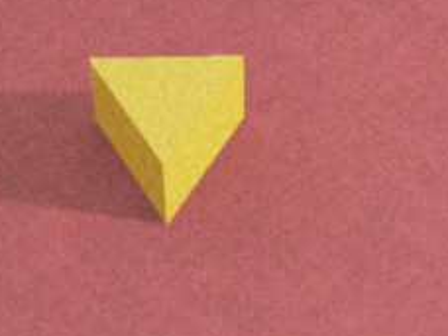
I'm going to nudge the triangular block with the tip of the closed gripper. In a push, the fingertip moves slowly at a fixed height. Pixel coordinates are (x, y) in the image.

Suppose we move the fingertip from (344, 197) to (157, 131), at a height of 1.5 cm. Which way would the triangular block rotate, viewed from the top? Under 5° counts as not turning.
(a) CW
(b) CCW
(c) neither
a
